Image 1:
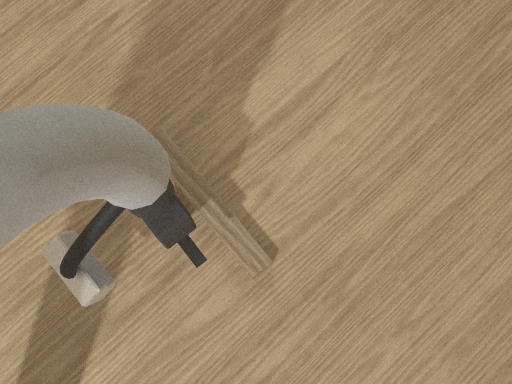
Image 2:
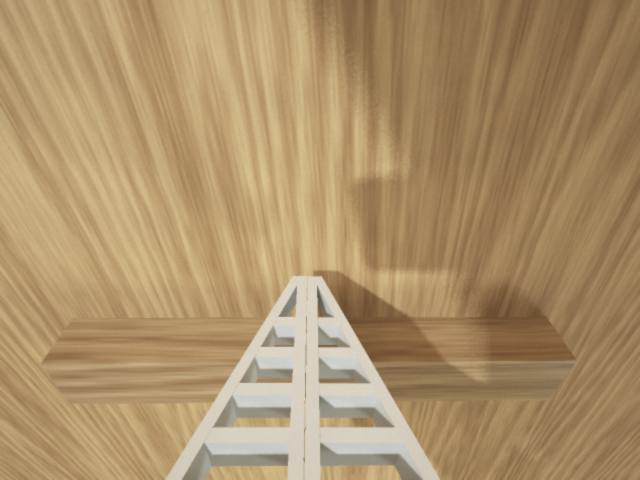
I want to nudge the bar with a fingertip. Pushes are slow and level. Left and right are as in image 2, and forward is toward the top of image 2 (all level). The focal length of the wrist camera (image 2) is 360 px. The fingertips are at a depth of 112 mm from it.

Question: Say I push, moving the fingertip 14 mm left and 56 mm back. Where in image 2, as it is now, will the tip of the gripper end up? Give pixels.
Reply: [273, 387]

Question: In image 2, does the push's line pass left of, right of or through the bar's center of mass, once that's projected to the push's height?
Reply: Left of it

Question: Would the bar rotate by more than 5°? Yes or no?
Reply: Yes
